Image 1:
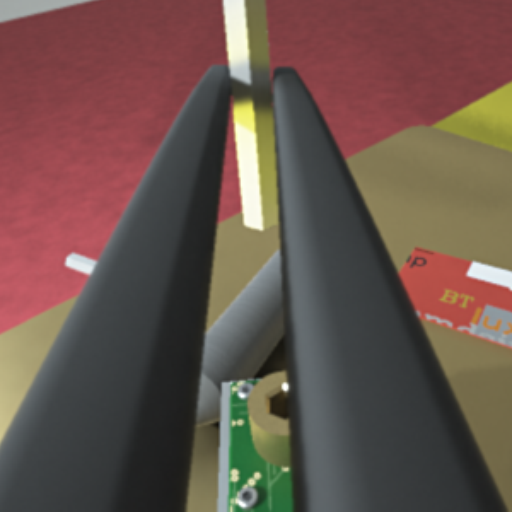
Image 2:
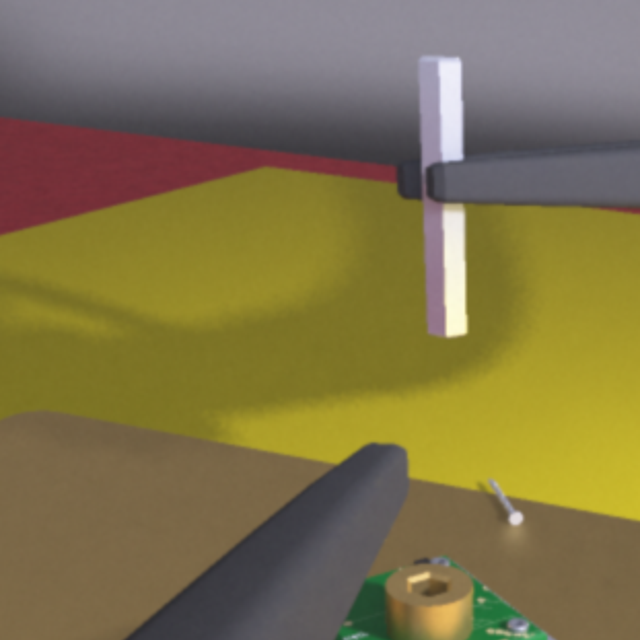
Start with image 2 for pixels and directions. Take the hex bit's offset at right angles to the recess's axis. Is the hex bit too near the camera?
No

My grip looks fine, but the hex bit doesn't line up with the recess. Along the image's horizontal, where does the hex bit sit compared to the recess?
To the right of it.

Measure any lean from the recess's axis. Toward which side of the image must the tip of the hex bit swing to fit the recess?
Left

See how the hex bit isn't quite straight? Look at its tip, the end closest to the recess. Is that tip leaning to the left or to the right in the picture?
Right
